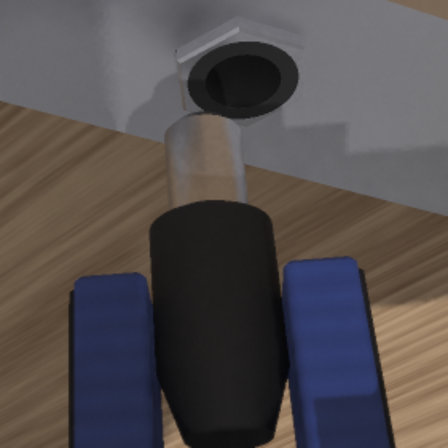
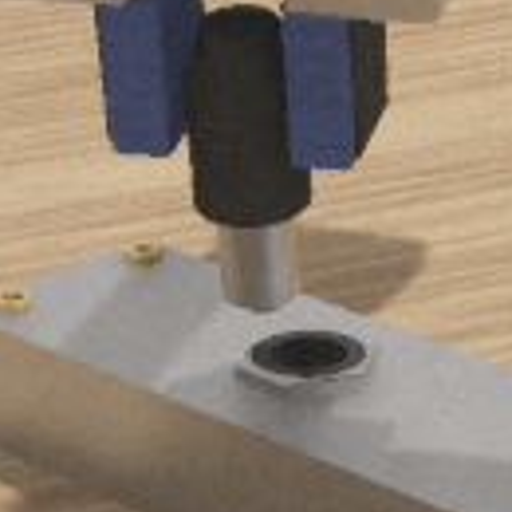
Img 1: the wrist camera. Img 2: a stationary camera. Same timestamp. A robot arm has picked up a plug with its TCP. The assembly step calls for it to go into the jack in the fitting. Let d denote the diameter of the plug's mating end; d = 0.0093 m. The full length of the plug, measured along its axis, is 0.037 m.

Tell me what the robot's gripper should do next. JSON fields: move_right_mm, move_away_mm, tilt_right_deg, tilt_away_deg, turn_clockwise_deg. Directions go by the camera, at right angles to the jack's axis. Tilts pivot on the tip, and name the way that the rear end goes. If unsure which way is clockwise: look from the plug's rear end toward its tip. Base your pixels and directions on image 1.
{"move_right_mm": 5.7, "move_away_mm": 0.0, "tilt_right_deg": 1, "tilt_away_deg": -9, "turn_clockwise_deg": 0}
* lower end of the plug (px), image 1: (201, 125)
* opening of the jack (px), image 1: (243, 81)
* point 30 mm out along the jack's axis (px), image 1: (272, 287)
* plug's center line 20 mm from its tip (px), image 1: (214, 279)
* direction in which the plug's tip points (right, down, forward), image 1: [-0.04, -0.81, 0.59]
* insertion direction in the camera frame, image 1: [-0.03, -0.71, 0.71]
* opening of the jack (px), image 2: (308, 353)
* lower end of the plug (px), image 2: (261, 300)
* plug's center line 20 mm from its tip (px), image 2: (249, 153)
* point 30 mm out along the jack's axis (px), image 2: (305, 118)
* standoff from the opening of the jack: 7 mm
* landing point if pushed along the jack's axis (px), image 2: (262, 349)
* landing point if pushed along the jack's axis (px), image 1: (197, 86)
